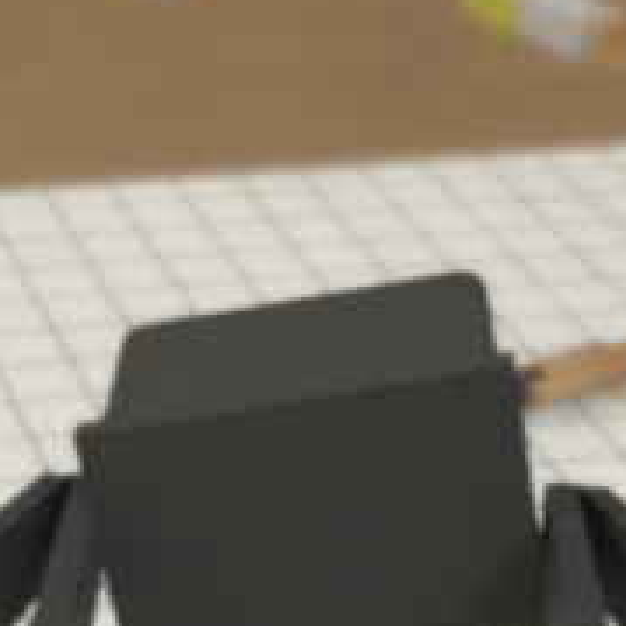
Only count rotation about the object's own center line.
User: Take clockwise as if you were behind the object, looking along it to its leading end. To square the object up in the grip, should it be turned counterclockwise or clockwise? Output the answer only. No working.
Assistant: clockwise

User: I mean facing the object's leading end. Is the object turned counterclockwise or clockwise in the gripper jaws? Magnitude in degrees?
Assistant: 11.3 deg clockwise

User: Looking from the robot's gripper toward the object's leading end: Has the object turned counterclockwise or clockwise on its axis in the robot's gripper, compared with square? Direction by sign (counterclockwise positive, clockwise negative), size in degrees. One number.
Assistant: +11.3
